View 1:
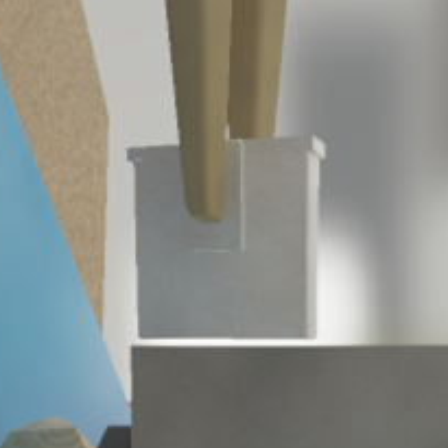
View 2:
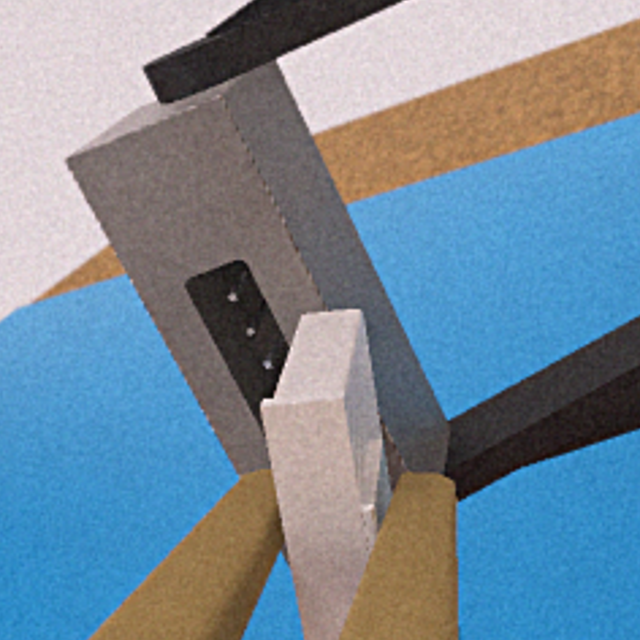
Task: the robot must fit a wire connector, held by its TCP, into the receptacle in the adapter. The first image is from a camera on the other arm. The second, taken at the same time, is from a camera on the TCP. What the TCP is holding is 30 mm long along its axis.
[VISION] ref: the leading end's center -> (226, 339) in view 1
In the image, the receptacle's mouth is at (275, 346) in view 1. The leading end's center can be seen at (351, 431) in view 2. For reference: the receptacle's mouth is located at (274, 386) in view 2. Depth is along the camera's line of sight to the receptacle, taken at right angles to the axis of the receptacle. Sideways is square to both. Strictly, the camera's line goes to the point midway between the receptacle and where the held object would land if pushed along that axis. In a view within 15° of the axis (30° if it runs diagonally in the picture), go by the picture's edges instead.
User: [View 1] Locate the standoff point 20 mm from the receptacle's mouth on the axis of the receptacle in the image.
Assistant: (275, 224)
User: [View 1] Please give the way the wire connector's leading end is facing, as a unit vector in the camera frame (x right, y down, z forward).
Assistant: [0.00, 0.99, 0.12]
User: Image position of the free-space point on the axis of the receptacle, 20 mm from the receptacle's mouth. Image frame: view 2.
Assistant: (236, 463)
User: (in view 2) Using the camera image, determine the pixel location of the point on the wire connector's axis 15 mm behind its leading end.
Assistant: (340, 487)
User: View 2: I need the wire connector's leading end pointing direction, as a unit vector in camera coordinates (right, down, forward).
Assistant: [-0.09, -0.39, 0.92]
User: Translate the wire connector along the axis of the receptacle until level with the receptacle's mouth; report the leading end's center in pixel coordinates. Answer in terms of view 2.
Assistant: (352, 428)
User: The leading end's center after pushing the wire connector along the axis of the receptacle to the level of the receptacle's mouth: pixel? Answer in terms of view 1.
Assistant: (226, 345)
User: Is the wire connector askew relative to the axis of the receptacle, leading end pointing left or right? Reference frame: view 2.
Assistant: left
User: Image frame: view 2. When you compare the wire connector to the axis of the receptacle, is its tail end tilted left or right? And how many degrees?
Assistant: 3° right
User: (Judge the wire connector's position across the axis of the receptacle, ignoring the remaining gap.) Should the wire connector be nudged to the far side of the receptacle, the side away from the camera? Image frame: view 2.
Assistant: No
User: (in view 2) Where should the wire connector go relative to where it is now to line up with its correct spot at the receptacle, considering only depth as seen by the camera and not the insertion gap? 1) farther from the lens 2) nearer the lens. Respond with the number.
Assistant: 2
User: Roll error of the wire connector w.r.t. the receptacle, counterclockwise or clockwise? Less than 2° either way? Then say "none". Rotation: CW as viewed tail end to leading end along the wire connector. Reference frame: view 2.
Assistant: clockwise
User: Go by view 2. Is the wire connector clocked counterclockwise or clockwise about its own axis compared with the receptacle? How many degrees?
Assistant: 17° clockwise
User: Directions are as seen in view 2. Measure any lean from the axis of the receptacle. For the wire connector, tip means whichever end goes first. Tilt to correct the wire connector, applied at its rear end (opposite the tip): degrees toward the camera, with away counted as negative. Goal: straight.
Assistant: -3°
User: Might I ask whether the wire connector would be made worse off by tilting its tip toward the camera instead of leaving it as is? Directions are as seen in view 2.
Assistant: No
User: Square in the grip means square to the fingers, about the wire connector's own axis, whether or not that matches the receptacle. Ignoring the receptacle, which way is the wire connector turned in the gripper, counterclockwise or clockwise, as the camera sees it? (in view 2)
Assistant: It's turned counterclockwise in the gripper.
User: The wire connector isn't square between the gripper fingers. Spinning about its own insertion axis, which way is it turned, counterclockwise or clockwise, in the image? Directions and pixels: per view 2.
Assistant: counterclockwise
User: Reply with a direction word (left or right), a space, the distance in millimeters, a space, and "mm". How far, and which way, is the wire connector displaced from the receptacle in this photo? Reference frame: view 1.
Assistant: left 7.9 mm
